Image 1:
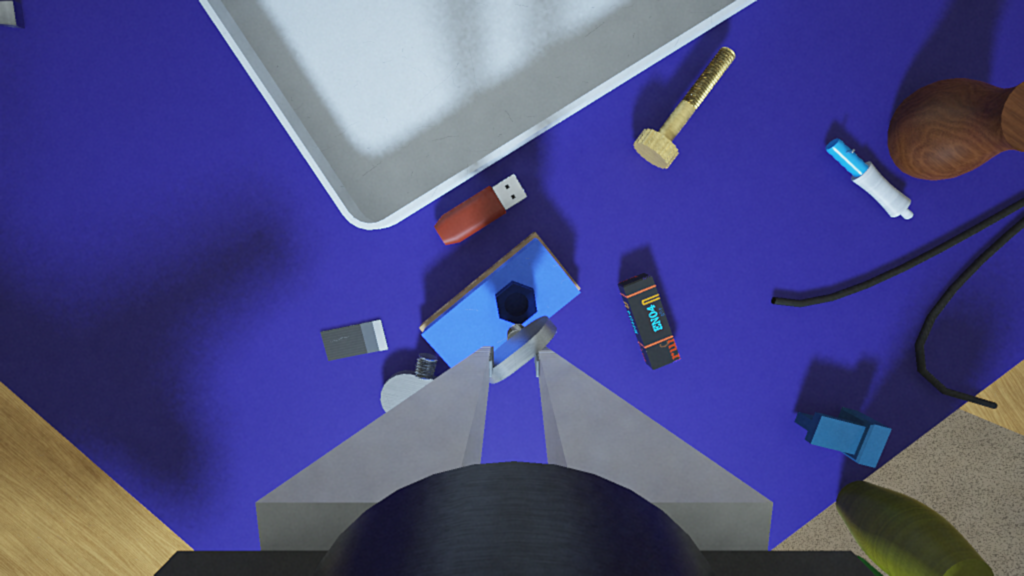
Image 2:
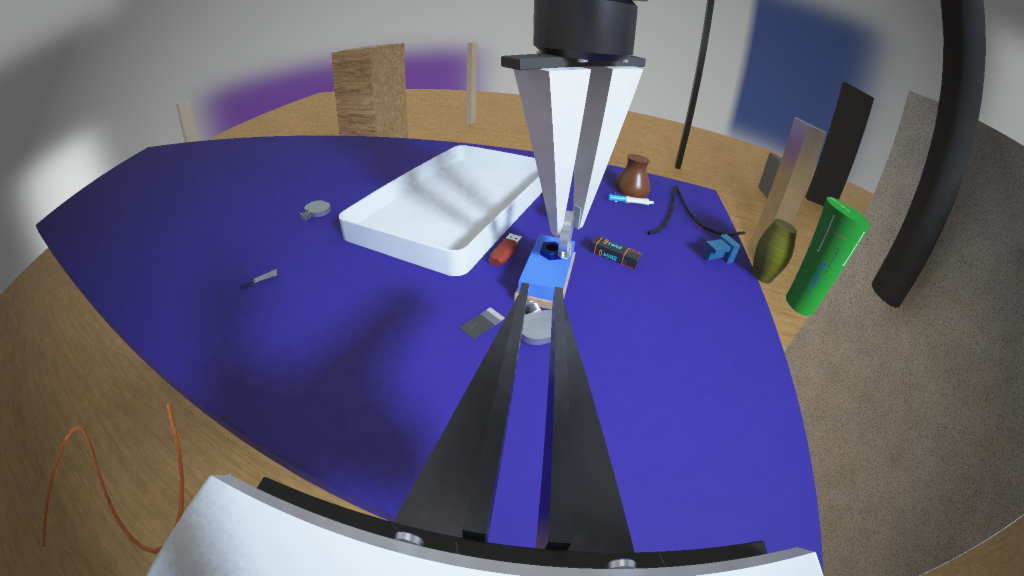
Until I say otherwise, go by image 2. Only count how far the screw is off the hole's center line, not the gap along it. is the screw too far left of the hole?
no
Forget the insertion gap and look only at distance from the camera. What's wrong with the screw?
Too close to the camera.
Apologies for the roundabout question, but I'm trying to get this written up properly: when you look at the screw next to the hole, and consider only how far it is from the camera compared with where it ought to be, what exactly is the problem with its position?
It's too close to the camera
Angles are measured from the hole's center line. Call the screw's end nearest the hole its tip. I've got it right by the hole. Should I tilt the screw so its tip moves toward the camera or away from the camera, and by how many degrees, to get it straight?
Tip toward the camera, 3.3°
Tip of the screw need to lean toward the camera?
Yes
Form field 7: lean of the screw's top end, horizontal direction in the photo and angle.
Left, 2.2°
